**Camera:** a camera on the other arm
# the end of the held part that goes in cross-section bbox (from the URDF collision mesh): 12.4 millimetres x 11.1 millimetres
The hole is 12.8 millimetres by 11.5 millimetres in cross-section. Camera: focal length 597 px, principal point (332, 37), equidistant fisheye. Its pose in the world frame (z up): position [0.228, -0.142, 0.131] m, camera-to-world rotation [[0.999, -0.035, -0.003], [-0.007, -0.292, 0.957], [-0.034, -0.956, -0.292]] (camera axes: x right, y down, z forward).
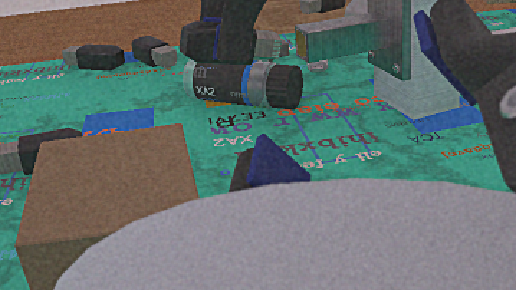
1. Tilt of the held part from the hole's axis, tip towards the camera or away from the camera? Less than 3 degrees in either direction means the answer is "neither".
Away
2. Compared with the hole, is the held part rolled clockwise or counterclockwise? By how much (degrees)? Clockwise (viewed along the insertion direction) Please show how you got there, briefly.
Across its tip, its midline runs from (273, 58) to (277, 33)
Matched to the hole, that would run from (273, 58) to (277, 33)
So it's rolled about 0°
=> 0 degrees
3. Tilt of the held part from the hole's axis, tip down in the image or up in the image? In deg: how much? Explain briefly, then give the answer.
Tip at (275, 46)
30 mm back along its center line: (217, 42)
If it were straight, that would be at (215, 56)
The difference has a component of 13.5 px up in the image
At about 2.19 px/mm, that's 13.5 / 2.19 = 6.2 mm
Its tail end leans asin(6.2 / 30) = 12° that way, so its tip points down in the image
=> Down, 12 degrees
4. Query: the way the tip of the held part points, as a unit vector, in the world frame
[0.84, 0.49, -0.24]
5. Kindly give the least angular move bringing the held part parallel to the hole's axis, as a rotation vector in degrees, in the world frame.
[6, -12, -4]
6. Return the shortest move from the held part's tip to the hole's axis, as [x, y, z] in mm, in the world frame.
[-0.1, 0.3, -1.5]
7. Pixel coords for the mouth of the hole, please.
(301, 44)
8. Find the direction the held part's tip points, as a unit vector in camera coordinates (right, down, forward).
[0.84, 0.06, 0.54]
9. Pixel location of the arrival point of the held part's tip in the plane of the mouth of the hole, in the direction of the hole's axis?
(301, 41)
